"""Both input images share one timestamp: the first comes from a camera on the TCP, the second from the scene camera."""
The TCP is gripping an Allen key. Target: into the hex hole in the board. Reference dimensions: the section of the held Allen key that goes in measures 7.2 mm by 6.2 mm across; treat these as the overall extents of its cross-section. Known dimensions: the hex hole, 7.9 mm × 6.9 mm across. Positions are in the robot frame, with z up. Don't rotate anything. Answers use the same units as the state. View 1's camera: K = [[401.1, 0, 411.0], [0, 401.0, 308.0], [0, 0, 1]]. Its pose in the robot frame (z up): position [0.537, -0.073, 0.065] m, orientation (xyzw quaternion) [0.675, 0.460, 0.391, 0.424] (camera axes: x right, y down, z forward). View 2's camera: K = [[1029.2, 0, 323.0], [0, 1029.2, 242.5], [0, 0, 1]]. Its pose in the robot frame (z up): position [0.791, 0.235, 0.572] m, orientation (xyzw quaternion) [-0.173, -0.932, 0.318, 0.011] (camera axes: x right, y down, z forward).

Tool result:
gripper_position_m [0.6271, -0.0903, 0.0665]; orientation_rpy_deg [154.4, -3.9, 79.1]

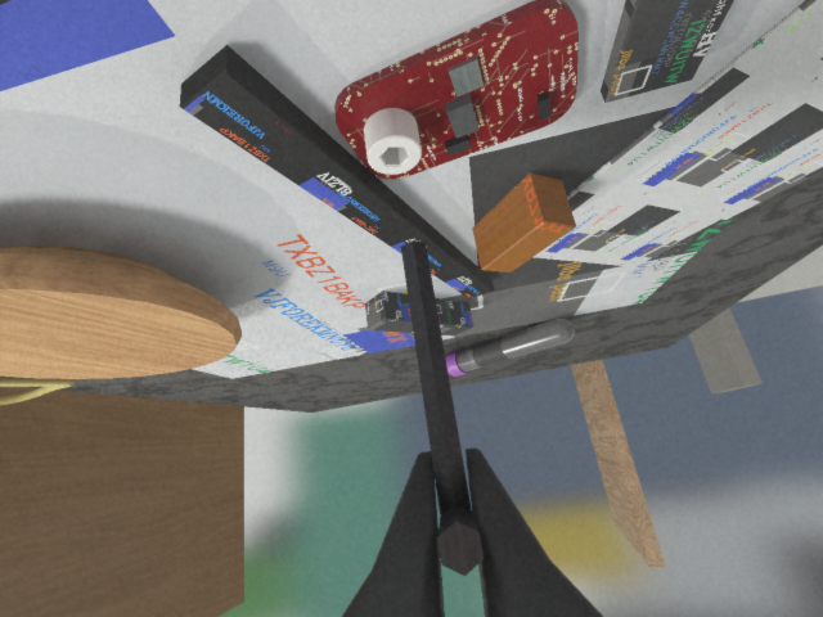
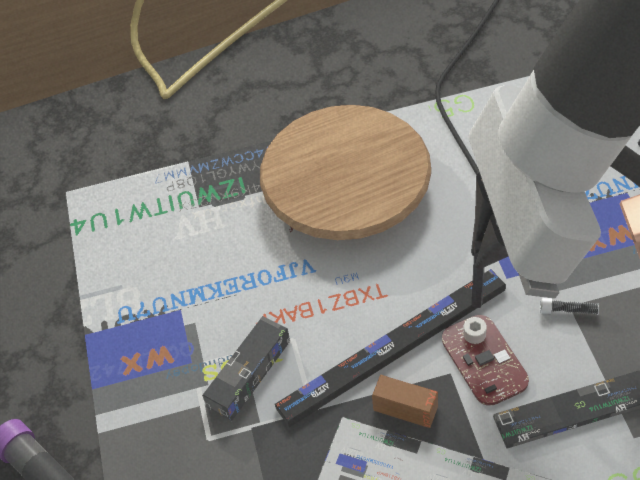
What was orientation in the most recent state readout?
[154.4, -3.9, 79.1]
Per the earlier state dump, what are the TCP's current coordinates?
[0.6271, -0.0903, 0.0665]
